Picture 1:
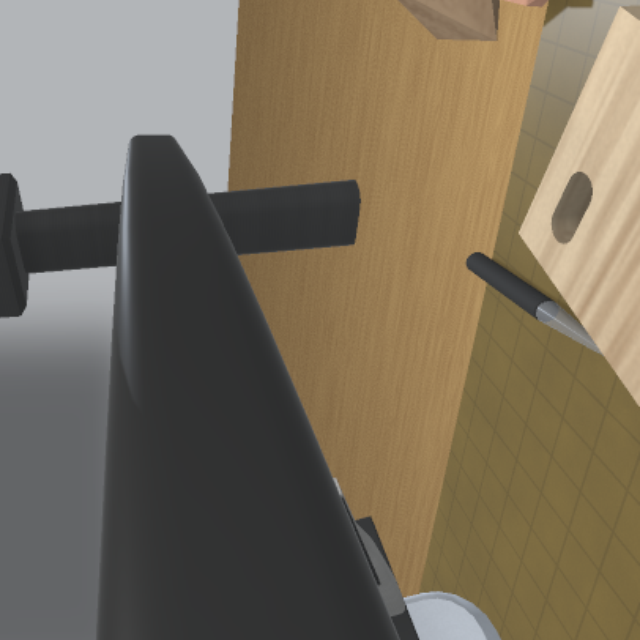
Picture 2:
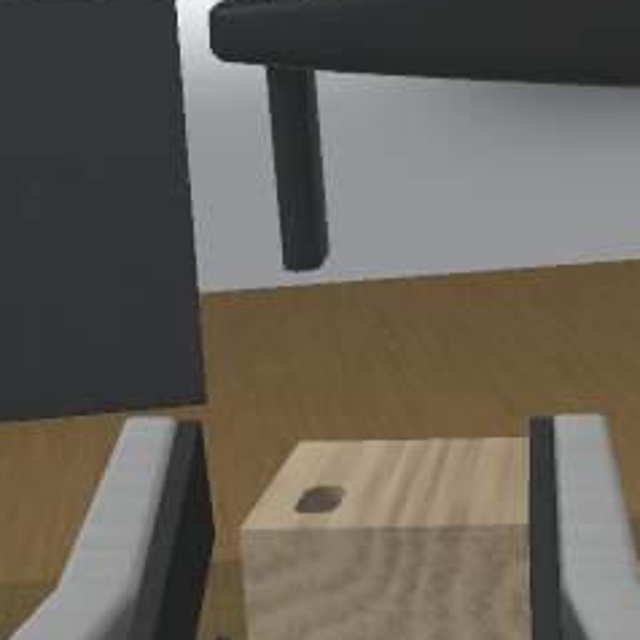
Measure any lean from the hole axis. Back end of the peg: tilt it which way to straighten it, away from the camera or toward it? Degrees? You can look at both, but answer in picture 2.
Away from the camera, 6°

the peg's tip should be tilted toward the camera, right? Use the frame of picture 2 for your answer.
yes
